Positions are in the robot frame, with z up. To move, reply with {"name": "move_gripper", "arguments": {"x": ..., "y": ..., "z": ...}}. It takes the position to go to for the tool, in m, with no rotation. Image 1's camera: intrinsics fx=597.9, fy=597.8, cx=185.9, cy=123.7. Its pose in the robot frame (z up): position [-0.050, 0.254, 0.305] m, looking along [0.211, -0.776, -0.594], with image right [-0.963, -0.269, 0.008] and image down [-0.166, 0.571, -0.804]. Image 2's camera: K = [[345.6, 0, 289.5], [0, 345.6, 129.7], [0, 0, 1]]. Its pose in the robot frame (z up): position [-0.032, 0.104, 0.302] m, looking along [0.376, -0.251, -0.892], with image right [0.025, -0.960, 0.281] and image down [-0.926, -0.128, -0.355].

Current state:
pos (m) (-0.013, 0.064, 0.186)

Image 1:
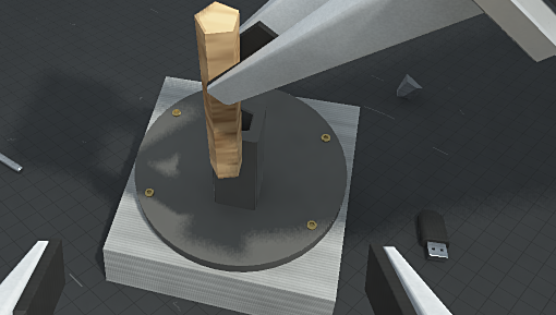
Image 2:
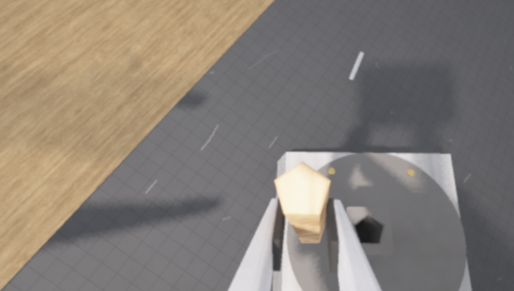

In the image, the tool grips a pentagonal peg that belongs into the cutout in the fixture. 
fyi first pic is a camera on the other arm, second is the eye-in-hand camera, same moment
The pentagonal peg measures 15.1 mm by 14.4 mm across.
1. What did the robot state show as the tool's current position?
(-0.013, 0.064, 0.186)

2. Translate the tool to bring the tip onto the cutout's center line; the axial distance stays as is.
{"name": "move_gripper", "arguments": {"x": -0.011, "y": 0.033, "z": 0.196}}
